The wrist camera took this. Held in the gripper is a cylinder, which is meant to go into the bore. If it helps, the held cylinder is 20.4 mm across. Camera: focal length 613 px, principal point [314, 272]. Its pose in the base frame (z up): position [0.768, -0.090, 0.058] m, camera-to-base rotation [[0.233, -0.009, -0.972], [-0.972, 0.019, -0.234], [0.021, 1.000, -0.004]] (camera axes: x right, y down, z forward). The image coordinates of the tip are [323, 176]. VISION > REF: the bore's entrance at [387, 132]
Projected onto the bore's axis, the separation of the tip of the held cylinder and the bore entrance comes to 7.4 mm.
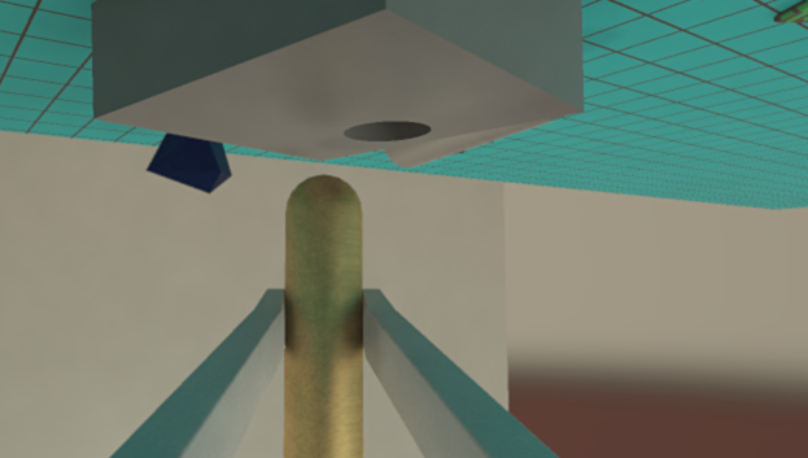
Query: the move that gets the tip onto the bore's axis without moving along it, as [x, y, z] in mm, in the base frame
[21.1, -10.2, 0.0]
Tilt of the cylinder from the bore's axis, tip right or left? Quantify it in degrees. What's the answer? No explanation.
1° right
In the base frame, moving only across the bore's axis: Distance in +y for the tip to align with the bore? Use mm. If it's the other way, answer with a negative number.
-10.2
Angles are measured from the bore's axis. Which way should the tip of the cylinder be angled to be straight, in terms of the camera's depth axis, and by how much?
Toward the camera, 5°
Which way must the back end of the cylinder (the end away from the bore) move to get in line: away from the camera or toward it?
Away from the camera
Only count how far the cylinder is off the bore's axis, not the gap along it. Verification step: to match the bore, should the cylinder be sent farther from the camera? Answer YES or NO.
NO
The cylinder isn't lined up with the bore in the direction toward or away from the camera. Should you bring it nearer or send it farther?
Nearer
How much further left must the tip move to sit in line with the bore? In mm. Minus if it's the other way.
-16.0
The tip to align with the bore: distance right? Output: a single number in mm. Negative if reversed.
16.0
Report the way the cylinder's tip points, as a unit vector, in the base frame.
[-0.08, -0.04, -1.00]
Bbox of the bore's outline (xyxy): [343, 121, 431, 141]
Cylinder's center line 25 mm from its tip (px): [323, 269]
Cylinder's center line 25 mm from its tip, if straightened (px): [325, 270]
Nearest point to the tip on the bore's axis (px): [387, 163]
